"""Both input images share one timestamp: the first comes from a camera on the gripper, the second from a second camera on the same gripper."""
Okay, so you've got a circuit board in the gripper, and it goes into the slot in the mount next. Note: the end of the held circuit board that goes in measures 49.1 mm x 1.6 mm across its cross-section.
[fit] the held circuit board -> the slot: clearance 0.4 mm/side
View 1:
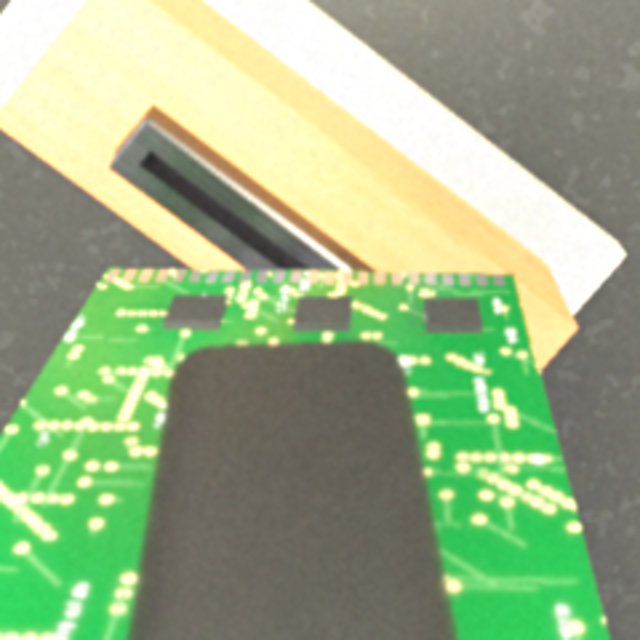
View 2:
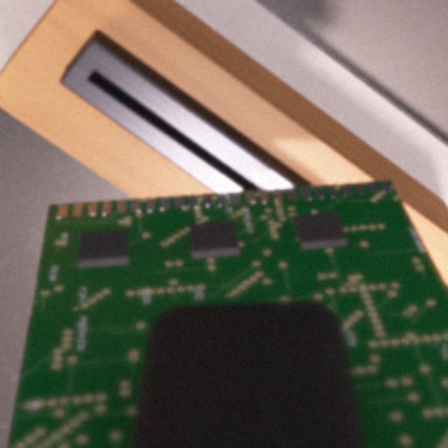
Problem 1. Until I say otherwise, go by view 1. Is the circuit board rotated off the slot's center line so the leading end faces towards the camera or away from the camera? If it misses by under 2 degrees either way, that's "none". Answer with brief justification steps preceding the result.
If it were straight, the circuit board would be seen about 25° from end-on
It's seen about 22° from end-on
Its tail end leans 25 - 22 = 3° towards the camera, so its leading end points away from the camera
Final answer: Away
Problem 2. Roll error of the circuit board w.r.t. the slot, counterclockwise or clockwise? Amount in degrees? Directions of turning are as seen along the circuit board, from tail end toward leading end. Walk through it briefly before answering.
Across its leading end, its midline runs from (112,274) to (509,278)
Matched to the slot, that would run from (153,152) to (463,398)
So it's rolled about 39° counterclockwise
Final answer: 39 degrees counterclockwise
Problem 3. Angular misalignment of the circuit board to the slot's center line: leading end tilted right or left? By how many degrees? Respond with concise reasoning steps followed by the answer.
Leading end at (309,276)
10 mm back along its center line: (303,311)
If it were straight, that would be at (309,316)
The difference has a component of 6.2 px left
At about 8.91 px/mm, that's 6.2 / 8.91 = 0.7 mm
Its tail end leans asin(0.7 / 10) = 4° that way, so its leading end points right
Final answer: 4 degrees right
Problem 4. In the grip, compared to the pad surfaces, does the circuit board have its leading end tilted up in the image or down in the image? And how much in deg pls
5 degrees down
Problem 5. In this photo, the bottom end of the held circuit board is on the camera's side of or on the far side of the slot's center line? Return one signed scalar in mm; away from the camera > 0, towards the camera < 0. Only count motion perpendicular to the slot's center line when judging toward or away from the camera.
-2.0
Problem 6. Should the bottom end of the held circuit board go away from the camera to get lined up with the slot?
Yes
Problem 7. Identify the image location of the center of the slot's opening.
(304,275)
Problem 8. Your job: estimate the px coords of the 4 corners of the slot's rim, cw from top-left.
(150,149), (463,382), (451,396), (138,164)
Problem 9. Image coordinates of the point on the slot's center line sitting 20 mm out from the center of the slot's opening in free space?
(302,357)
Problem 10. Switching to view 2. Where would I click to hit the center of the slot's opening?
(228,170)
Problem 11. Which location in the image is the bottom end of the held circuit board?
(224,196)
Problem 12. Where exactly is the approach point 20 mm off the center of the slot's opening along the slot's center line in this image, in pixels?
(232,234)
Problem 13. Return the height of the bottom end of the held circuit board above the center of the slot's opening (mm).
4.5
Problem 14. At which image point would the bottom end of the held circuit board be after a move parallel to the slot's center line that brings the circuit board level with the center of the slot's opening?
(223,183)
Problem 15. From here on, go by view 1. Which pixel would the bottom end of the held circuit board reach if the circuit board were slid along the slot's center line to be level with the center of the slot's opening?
(309,260)
